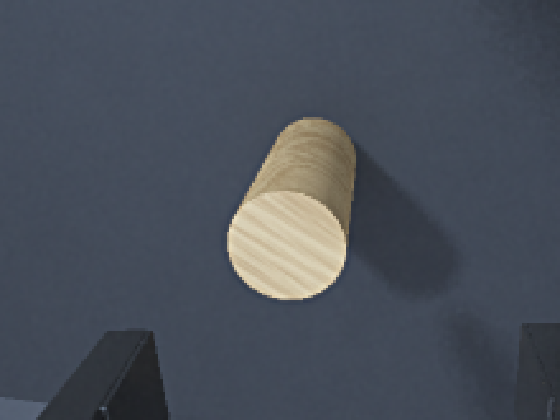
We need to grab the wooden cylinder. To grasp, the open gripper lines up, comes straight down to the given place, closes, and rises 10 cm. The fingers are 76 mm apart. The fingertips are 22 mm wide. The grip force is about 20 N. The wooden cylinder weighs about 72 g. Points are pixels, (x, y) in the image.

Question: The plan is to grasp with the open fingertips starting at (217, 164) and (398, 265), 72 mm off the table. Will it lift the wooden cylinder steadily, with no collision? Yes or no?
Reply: Yes
